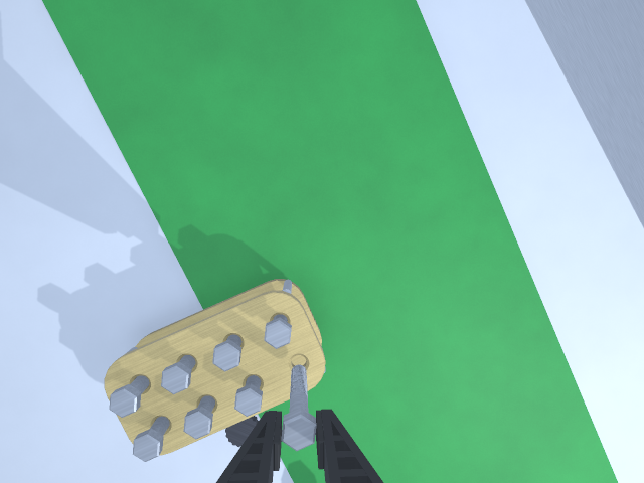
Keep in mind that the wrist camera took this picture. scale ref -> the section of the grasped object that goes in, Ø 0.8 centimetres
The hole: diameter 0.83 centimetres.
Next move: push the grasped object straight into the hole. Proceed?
Yes. It's lined up and straight, so slide it straight in.
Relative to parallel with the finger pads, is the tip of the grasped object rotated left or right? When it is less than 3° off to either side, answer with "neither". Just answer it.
neither
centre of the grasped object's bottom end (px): (298, 371)
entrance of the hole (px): (298, 363)
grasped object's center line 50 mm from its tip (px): (298, 426)
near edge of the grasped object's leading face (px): (298, 364)
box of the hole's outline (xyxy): [291, 356, 306, 371]
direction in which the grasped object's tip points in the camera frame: [-0.06, -0.08, 0.99]
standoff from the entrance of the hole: 10.6 mm
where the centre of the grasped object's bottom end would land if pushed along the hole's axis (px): (298, 363)
